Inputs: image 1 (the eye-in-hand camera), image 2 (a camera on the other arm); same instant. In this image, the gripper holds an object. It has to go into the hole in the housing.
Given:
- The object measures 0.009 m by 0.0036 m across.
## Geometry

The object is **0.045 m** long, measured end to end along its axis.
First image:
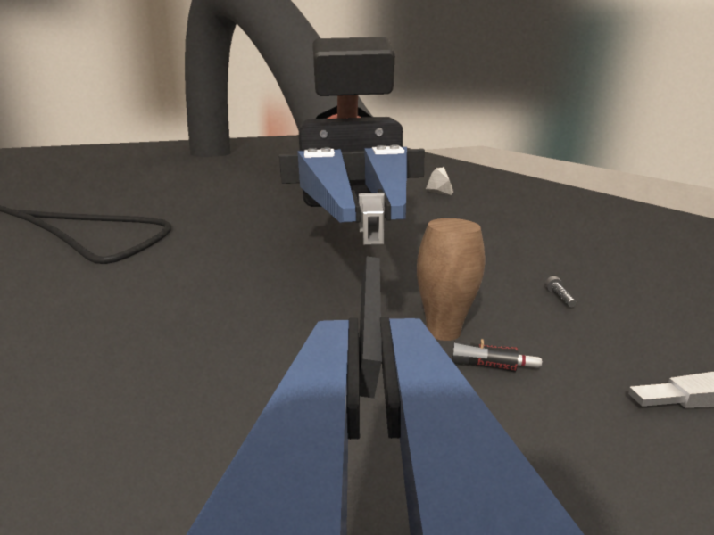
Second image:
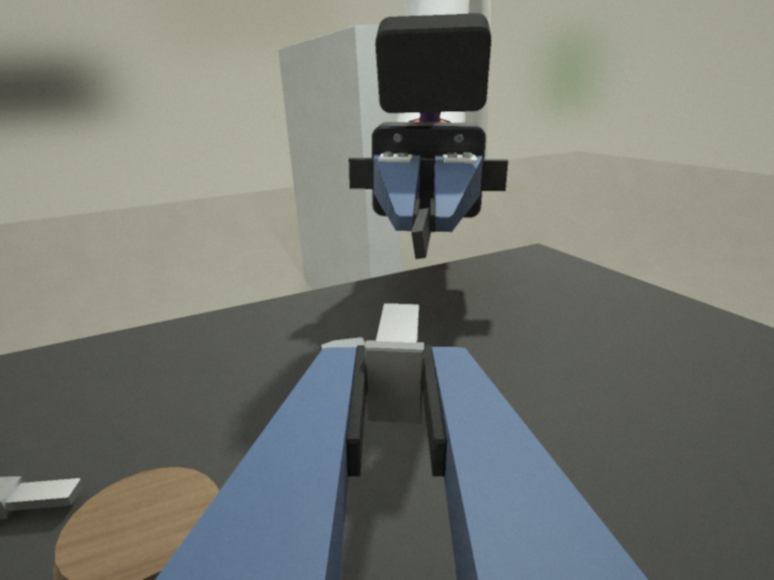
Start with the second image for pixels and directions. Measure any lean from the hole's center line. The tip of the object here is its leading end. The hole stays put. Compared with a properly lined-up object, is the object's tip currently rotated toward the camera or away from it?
The tip is rotated 4° toward the camera.
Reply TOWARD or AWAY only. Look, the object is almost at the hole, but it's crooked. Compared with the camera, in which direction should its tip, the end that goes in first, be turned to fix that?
AWAY
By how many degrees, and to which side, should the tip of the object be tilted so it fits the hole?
2° to the right
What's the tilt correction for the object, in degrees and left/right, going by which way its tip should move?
2° right
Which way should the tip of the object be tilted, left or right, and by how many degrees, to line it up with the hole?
Right, 2 degrees
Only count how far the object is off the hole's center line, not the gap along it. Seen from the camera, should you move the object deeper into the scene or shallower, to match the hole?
Deeper
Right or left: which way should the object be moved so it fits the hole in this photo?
left
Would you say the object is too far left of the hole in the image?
No
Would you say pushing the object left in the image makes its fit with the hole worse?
No
